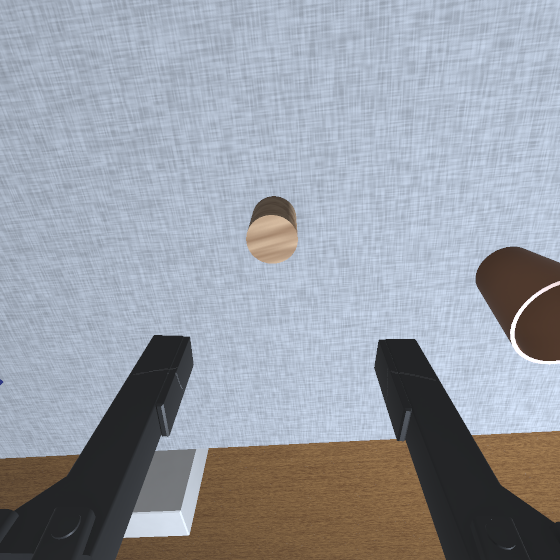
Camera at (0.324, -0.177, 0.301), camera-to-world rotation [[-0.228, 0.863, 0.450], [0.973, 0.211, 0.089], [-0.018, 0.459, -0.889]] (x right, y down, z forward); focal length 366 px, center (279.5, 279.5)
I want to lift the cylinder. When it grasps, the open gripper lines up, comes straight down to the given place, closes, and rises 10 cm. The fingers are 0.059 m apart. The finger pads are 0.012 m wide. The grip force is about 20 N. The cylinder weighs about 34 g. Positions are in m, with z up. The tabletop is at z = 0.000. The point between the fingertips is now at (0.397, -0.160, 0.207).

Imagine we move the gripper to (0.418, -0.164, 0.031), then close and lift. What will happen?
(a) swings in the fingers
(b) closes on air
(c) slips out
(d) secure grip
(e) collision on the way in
d

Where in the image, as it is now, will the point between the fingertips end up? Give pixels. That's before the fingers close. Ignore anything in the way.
(275, 227)
